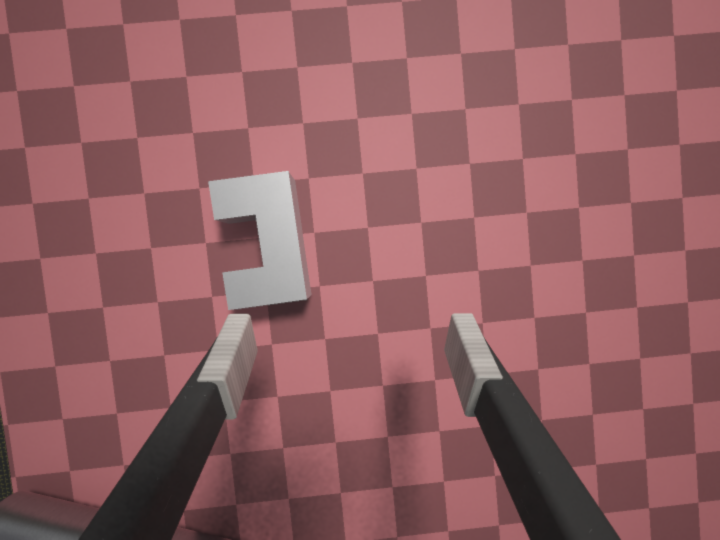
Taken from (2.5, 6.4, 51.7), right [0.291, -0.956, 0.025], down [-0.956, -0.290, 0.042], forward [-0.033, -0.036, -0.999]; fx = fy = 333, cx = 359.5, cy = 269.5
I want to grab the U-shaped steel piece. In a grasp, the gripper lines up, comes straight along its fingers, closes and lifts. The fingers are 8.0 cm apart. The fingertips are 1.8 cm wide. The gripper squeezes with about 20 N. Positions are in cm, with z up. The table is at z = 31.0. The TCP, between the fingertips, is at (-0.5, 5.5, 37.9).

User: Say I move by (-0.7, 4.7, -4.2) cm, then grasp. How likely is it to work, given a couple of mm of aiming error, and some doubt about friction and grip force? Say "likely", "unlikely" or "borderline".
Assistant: unlikely

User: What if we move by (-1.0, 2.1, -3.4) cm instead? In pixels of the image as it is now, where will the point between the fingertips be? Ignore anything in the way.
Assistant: (307, 324)

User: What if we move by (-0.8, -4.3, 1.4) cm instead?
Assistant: (454, 393)

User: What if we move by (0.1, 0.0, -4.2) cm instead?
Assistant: (351, 312)

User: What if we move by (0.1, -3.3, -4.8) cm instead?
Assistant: (408, 327)
